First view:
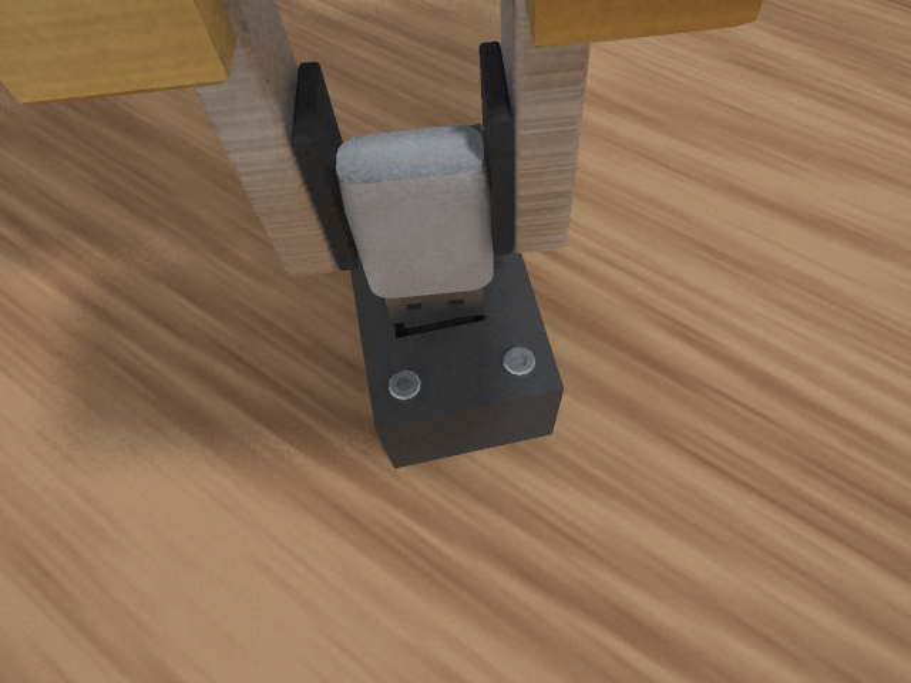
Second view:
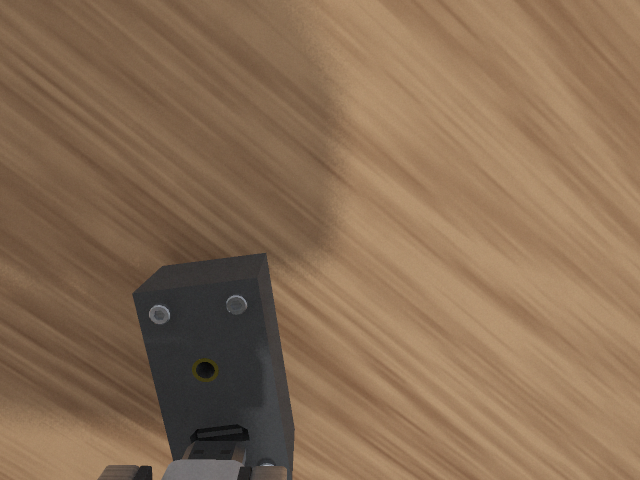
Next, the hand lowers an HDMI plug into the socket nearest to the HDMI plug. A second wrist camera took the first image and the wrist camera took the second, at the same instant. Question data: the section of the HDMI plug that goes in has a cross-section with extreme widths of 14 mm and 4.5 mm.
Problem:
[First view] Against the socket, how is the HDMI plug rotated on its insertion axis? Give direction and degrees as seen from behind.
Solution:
Clockwise 8°
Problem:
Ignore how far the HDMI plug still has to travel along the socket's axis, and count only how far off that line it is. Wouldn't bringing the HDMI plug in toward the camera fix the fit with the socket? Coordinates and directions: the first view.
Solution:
No
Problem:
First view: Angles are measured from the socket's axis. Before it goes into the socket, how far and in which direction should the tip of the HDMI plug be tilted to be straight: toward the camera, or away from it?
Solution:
4° away from the camera
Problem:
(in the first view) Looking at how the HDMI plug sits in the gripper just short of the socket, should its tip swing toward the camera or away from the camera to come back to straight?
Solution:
Its tip should swing 4° away from the camera.
